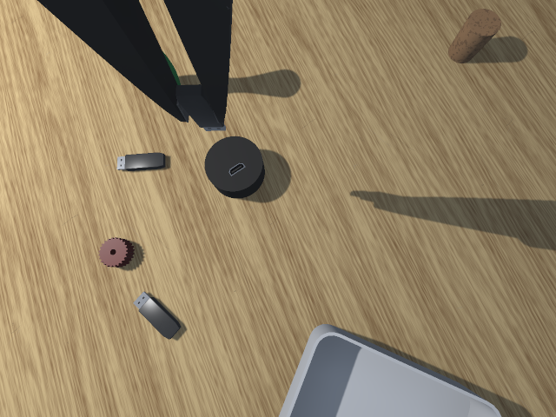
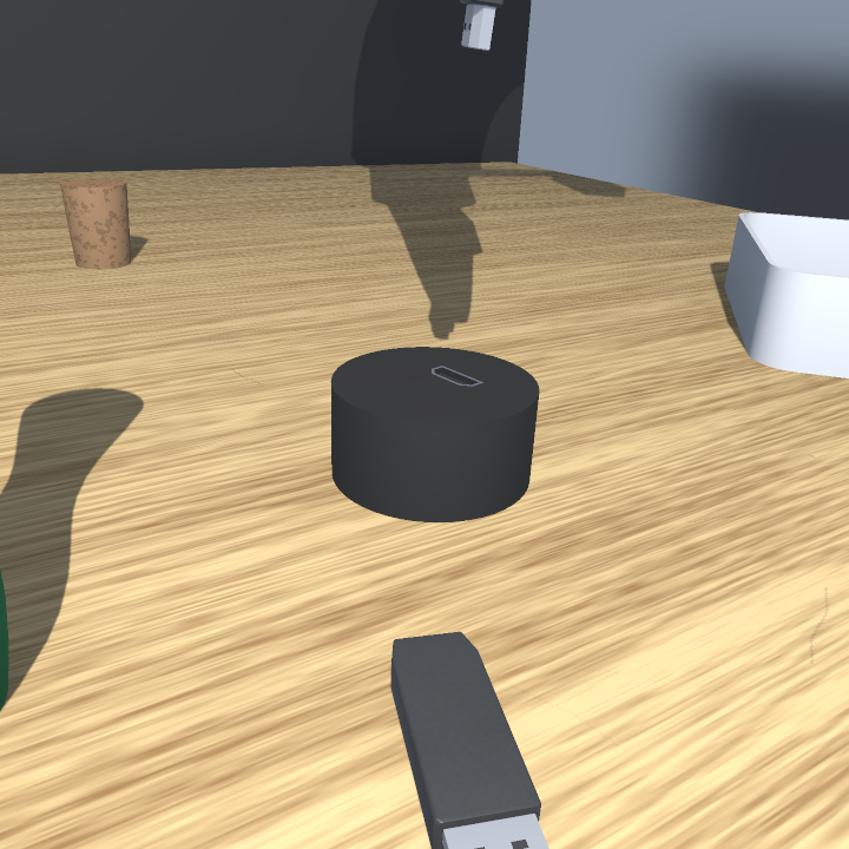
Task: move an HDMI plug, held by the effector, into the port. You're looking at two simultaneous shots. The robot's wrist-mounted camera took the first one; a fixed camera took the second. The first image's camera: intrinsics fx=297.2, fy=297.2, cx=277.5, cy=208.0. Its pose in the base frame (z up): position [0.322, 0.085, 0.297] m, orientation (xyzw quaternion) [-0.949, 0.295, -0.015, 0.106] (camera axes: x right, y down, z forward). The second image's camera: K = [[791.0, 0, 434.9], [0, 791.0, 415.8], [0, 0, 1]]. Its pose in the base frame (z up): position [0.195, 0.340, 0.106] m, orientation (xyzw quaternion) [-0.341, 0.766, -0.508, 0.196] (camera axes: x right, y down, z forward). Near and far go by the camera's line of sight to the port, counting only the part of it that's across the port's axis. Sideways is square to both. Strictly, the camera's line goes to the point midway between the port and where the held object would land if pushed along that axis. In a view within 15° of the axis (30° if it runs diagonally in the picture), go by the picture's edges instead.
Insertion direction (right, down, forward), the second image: [-0.05, 0.91, 0.41]
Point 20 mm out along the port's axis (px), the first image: (232, 161)
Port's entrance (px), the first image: (236, 168)

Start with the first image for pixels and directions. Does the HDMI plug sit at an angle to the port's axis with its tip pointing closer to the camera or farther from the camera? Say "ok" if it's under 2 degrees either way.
Farther

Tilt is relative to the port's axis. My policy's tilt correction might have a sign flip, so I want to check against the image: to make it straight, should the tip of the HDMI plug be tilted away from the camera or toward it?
The tip should be tilted toward the camera.

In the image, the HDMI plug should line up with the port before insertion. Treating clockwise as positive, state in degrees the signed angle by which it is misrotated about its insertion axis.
+35.5°

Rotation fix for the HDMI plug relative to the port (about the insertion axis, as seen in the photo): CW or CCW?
CCW
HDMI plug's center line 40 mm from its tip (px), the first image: (195, 99)

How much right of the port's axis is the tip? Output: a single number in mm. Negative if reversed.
0.0
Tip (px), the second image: (474, 48)
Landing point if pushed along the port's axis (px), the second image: (454, 376)
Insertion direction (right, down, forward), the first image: [0.03, 0.21, 0.98]
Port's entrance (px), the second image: (453, 376)

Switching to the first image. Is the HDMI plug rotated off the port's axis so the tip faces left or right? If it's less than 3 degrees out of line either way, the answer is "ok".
Right

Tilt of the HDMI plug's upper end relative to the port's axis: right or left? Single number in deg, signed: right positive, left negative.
-4.7
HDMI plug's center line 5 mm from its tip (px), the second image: (477, 24)
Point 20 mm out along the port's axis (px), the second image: (458, 306)
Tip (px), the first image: (216, 127)
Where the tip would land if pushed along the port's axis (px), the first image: (236, 168)
